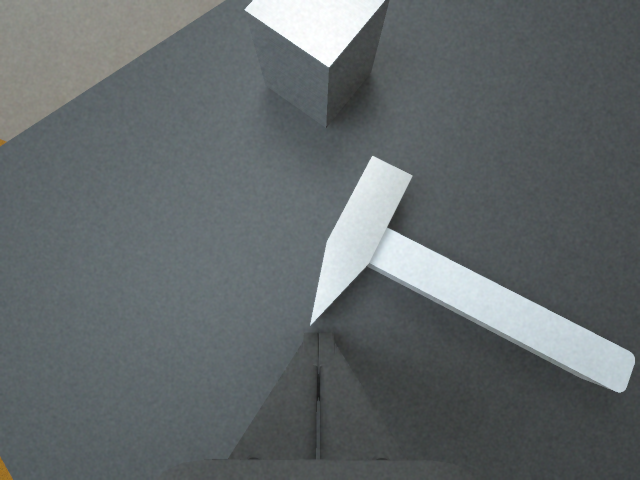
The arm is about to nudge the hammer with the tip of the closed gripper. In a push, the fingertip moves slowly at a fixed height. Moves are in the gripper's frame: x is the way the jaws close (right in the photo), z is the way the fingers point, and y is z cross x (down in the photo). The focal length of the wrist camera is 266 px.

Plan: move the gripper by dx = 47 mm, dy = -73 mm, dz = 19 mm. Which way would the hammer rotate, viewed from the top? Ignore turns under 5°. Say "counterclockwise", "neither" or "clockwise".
counterclockwise
